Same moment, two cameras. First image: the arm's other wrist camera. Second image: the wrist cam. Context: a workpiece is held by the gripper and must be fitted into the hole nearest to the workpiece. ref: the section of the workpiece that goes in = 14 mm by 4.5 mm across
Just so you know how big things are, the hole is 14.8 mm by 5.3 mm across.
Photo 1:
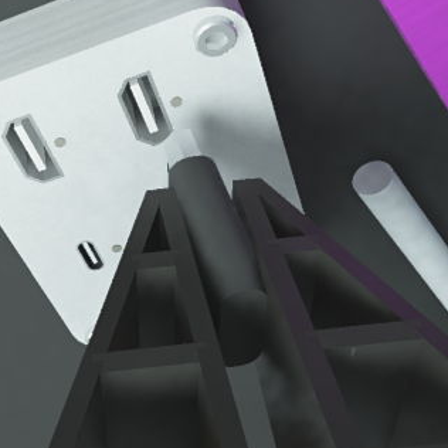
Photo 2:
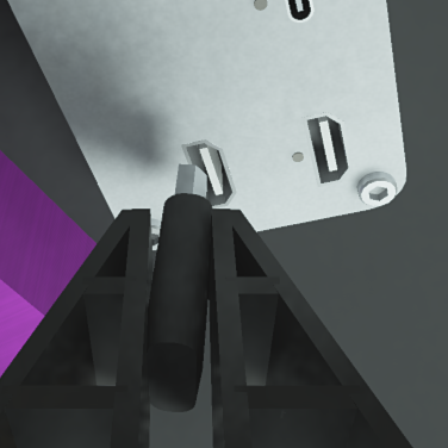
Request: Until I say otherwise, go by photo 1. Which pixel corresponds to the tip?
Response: (175,163)
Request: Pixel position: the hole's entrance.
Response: (145,112)
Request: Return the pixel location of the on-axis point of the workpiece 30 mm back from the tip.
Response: (231,304)
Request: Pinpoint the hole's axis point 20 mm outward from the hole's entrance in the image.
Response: (165,195)
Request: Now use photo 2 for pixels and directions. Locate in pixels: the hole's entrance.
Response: (211,174)
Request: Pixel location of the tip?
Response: (192,195)
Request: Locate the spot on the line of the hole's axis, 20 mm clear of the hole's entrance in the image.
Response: (214,258)
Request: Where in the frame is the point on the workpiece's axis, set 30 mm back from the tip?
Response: (175,350)
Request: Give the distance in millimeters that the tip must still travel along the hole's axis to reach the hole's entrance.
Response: 9.4 mm
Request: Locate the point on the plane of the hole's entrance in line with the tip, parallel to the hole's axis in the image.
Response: (192,159)
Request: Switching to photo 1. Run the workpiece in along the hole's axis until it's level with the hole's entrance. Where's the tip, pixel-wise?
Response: (165,125)
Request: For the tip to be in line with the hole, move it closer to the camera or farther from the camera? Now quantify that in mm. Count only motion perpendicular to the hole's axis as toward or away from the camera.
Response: closer, 4.2 mm
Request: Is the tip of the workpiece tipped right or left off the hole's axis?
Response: left
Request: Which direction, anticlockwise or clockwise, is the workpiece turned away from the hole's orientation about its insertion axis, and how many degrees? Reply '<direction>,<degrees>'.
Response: clockwise,16.4
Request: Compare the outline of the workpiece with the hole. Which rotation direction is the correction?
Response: Counterclockwise
